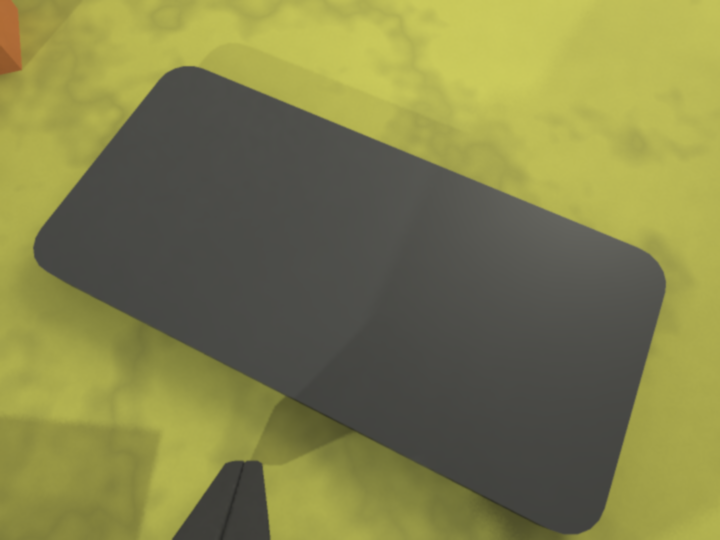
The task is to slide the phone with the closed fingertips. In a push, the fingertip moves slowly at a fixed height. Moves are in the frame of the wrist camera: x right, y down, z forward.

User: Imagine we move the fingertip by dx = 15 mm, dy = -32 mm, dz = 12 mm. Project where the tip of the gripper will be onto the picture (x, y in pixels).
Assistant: [318, 318]

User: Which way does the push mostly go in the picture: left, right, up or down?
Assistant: up

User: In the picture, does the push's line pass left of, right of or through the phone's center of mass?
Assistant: Through it

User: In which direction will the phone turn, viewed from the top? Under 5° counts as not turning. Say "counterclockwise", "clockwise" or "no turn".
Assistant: no turn

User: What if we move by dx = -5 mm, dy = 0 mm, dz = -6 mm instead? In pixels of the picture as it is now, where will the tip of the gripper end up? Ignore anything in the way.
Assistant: [215, 483]

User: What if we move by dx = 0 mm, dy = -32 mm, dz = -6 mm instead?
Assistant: [239, 329]

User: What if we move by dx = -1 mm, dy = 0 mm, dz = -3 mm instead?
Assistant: [238, 477]

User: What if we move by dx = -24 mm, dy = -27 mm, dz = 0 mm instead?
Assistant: [136, 347]
